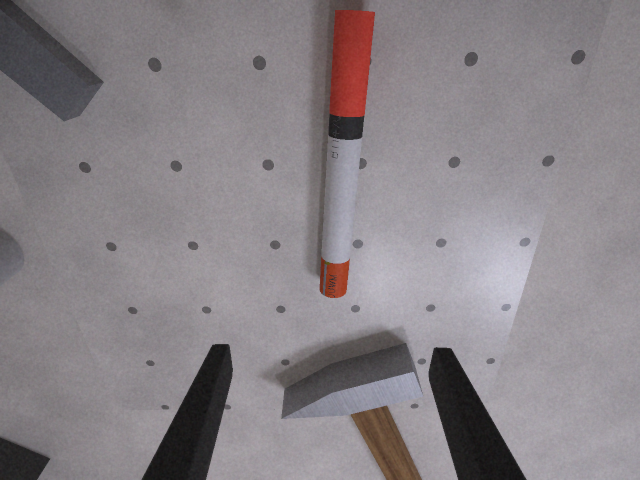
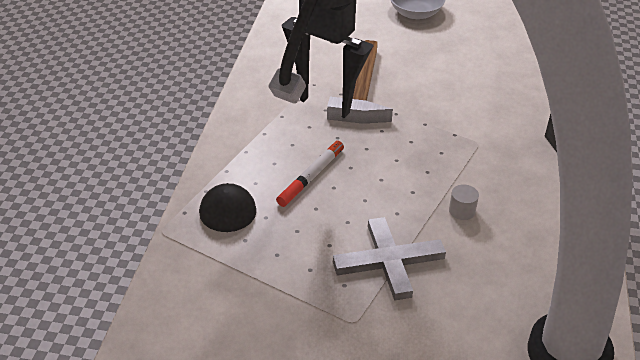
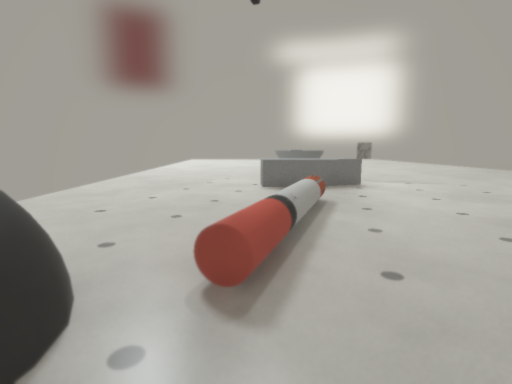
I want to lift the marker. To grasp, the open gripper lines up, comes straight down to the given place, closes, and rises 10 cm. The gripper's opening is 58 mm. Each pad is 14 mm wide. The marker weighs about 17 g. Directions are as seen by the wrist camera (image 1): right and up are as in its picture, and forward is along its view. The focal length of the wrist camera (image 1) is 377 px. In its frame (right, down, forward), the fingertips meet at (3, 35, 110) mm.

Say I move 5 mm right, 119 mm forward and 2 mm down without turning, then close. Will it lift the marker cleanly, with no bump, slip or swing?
No.

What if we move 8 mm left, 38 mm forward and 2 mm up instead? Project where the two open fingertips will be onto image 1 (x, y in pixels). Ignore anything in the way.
(233, 323) and (381, 325)
